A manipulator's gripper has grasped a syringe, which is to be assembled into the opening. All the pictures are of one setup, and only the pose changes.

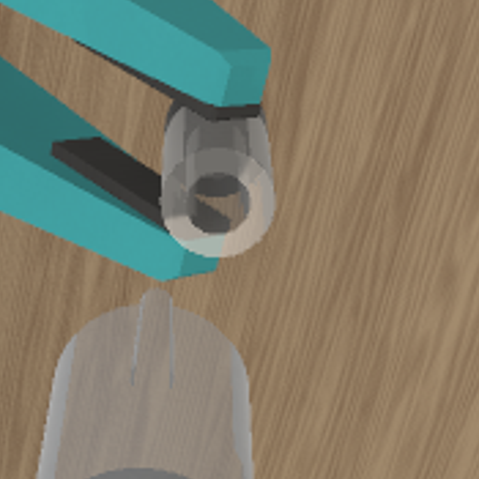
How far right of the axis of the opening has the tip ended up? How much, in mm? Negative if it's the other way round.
-7
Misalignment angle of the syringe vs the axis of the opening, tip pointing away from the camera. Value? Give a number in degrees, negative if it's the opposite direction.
0
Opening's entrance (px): (217, 203)
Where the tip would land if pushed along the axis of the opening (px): (159, 251)

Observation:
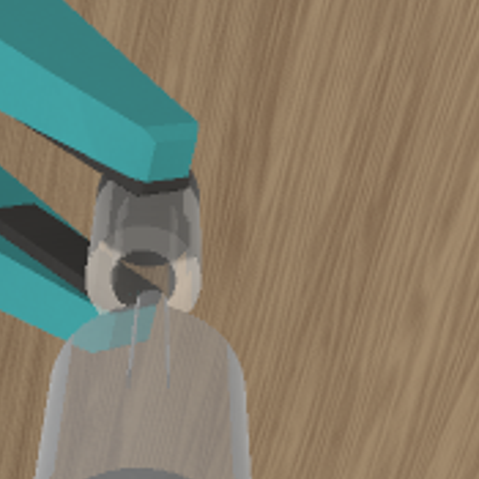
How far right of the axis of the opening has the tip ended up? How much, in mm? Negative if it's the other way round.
1
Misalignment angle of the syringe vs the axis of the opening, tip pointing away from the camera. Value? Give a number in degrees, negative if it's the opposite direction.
0
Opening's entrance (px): (143, 280)
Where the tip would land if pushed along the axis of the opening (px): (153, 276)
